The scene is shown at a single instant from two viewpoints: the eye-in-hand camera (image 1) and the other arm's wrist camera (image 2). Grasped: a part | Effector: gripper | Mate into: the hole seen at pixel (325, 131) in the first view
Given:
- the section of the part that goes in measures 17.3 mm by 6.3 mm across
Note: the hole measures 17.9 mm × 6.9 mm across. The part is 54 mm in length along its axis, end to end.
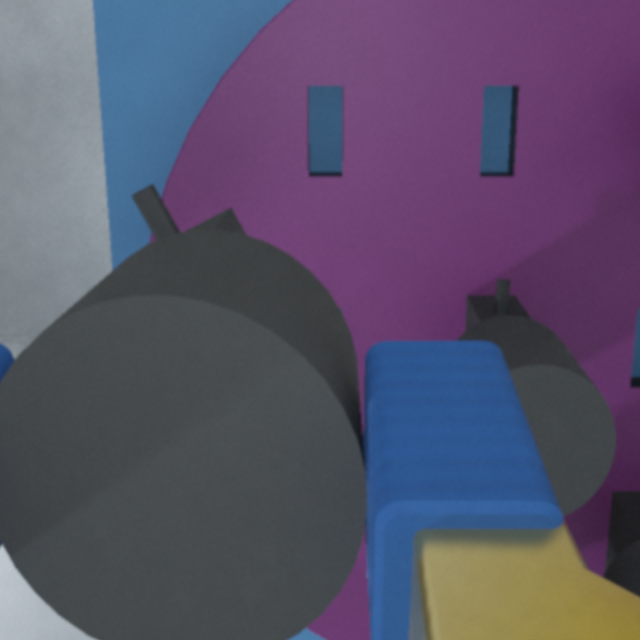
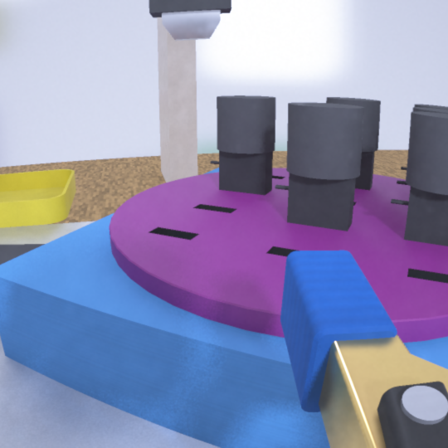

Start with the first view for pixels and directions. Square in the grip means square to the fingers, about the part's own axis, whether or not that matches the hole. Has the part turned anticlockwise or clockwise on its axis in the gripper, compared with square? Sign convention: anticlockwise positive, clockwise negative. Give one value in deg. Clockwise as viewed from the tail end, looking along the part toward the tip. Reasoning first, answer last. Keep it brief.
Across its tip, its midline runs from (229, 262) to (269, 333)
Square in the fingers, that would run from (248, 257) to (250, 337)
So it's rolled about 27° anticlockwise
Final answer: 27
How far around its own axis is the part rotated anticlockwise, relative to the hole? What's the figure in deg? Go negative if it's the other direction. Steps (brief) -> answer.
Across its tip, its midline runs from (229, 262) to (269, 333)
Matched to the hole, that would run from (248, 257) to (250, 337)
So it's rolled about 27° anticlockwise
Final answer: 27
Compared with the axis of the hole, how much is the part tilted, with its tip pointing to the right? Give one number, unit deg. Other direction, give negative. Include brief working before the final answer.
Tip at (249, 298)
50 mm back along its center line: (185, 464)
If it were straight, that would be at (186, 491)
The difference has a component of 0.3 px to the left
At about 13.45 px/mm, that's 0.3 / 13.45 = 0.0 mm
Its tail end leans asin(0.0 / 50) = 0° that way
Final answer: 0
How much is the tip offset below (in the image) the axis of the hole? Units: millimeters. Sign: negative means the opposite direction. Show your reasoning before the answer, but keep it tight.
Tip at (249, 298), hole at (325, 131)
Gap along the axis ≈ 67.3 mm
Pushed straight in, it lands at (281, 202)
Its miss has a component of 70.4 px toward the bottom of the picture
Scale that way ≈ 4.98 px/mm
Offset = 70.4 / 4.98 = 14.1 mm
Final answer: 14.1
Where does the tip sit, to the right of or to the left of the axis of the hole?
Left
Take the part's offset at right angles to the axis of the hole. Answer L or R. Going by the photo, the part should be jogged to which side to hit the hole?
R
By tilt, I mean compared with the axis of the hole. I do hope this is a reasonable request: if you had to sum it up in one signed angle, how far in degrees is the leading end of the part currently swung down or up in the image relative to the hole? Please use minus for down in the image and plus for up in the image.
-3°
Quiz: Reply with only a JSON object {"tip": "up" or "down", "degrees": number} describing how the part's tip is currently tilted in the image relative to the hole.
{"tip": "down", "degrees": 3}
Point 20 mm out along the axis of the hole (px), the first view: (324, 144)
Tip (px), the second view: (192, 39)
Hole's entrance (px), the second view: (173, 233)
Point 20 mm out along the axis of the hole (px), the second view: (171, 179)
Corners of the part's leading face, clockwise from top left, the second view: (174, 39), (210, 37), (210, 39), (175, 40)
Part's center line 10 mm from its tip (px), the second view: (190, 7)
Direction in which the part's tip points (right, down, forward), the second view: [0.05, 0.95, 0.30]
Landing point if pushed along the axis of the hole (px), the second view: (195, 247)
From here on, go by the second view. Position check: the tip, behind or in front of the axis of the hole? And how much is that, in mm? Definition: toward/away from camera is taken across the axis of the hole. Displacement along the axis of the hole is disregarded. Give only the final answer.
14.9 mm in front
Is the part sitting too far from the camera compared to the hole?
No
